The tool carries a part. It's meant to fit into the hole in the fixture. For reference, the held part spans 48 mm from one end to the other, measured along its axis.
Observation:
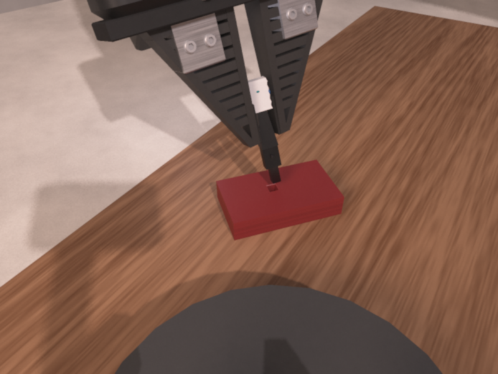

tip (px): (275, 181)
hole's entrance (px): (272, 187)
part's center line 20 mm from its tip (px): (267, 141)
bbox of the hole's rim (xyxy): [266, 183, 278, 191]
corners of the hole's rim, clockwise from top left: (266, 185), (275, 183), (278, 189), (269, 191)
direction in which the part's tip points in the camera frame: [0.22, 0.86, 0.46]
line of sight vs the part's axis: 62.4°
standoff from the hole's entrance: 4 mm
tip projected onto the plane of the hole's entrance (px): (275, 186)
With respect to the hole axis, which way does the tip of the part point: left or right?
right
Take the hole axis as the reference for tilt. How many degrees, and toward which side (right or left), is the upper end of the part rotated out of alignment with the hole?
12.6° to the left
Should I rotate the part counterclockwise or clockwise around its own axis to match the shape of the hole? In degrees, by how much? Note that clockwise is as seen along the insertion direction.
Unclear from this view: somewhere between 32.0° clockwise and 10.0° counterclockwise. A closer look or another angle would help.
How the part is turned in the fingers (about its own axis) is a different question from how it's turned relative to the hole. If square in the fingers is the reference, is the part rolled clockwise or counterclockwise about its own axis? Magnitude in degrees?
Hard to tell from this view: somewhere between 48.0° clockwise and 6.0° clockwise. A closer look or another angle would help.
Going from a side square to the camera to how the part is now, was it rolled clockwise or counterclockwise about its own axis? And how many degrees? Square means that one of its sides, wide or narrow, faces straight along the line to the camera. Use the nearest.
Can't tell exactly from this view: probably between 6.0° counterclockwise and 48.0° counterclockwise. A closer look or another angle would help.
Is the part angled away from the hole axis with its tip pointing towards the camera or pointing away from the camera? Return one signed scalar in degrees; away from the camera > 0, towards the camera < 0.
-11.7
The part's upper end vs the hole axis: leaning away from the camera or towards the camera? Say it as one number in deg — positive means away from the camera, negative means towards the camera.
+11.7
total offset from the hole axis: 1 mm
